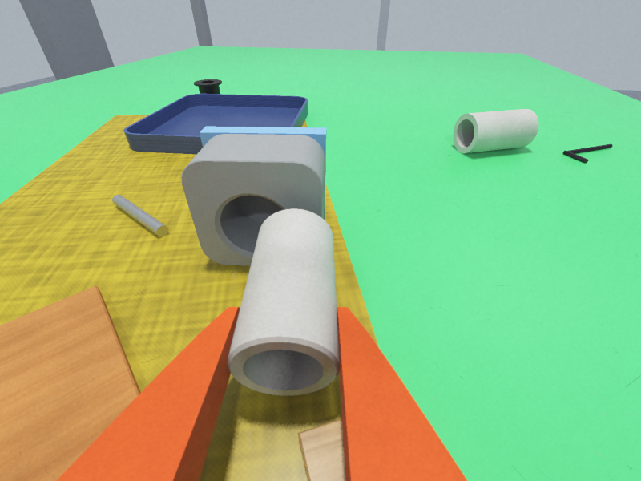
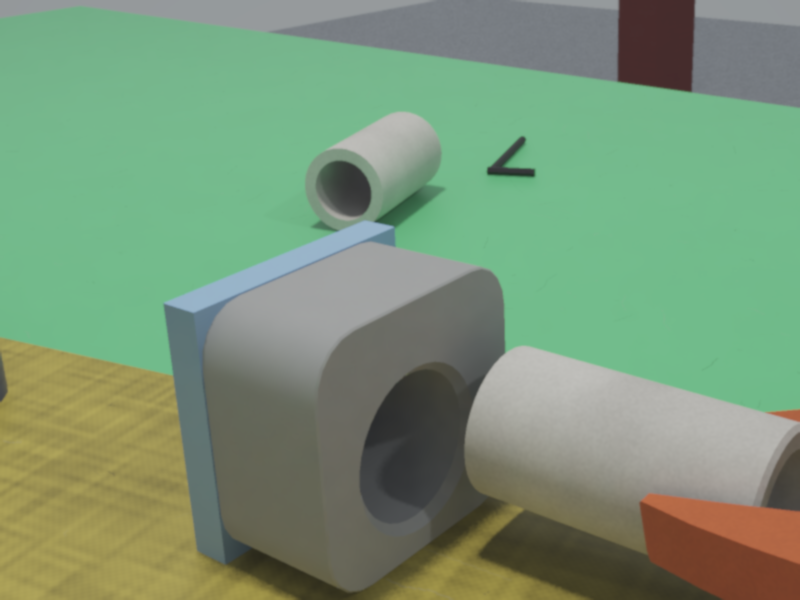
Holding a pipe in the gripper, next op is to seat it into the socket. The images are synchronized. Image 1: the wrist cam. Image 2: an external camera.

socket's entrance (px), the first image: (254, 228)
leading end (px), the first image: (296, 239)
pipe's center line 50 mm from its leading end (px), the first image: (286, 342)
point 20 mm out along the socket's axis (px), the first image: (244, 257)
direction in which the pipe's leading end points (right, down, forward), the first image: [0.00, -0.64, 0.77]
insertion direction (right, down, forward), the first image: [0.04, -0.61, 0.79]
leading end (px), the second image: (508, 420)
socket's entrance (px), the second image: (419, 449)
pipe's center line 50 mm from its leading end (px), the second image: (735, 494)
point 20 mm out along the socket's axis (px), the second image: (500, 478)
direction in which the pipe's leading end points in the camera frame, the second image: [-0.79, -0.22, 0.57]
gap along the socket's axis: 8.0 mm
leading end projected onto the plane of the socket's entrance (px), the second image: (477, 410)
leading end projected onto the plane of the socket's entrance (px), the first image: (297, 229)

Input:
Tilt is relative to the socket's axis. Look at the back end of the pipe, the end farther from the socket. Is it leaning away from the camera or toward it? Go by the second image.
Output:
Away

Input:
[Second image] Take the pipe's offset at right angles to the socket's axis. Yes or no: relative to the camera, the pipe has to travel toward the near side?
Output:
Yes

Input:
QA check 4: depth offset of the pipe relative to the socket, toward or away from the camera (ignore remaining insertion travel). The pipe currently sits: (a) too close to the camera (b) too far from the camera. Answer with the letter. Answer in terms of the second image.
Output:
b

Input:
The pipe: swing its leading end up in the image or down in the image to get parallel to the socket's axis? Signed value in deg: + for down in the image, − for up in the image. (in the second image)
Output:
0

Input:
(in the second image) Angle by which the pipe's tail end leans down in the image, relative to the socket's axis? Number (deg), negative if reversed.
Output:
0

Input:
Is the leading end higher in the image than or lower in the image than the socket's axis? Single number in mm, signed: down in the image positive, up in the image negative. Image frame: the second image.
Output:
-11.4

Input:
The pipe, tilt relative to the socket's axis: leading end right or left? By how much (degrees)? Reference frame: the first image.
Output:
left, 3°
